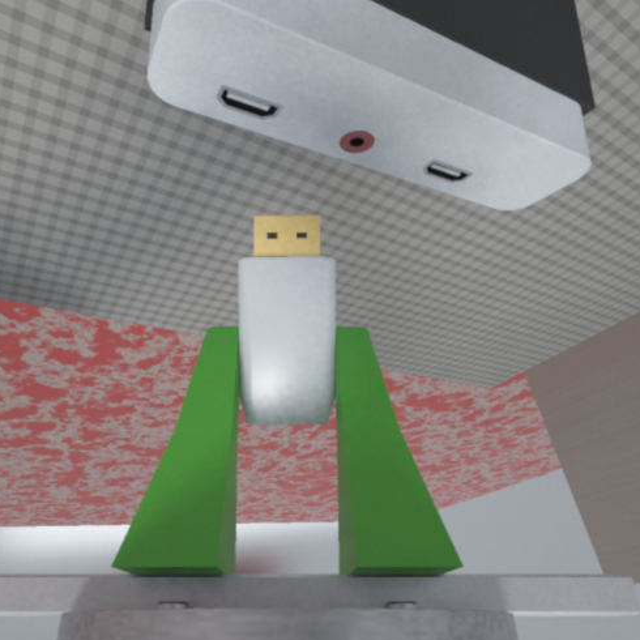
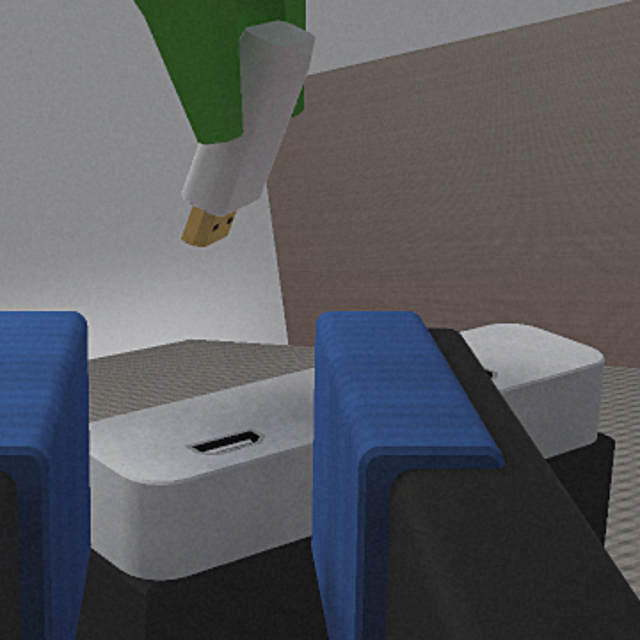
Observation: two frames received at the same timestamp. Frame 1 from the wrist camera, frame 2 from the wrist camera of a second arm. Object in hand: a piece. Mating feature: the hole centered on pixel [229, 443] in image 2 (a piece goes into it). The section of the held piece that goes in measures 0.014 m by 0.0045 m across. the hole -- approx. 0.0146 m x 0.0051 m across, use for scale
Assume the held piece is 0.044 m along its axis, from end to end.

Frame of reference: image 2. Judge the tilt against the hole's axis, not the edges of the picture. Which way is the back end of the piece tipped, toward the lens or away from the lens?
Toward the lens
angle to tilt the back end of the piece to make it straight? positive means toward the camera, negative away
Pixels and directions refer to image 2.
-9°
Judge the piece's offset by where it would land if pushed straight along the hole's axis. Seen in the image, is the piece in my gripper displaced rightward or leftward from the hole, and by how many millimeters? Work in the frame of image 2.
Leftward, 5 mm
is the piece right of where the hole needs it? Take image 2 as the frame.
no
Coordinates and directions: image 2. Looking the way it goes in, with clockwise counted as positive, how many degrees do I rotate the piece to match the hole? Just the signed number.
+27
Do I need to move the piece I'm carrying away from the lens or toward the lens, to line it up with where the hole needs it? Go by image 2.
I need to move it toward the lens.
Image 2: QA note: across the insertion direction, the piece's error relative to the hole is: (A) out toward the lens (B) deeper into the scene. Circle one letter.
B
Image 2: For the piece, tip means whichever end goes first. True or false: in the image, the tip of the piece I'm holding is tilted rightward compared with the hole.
False
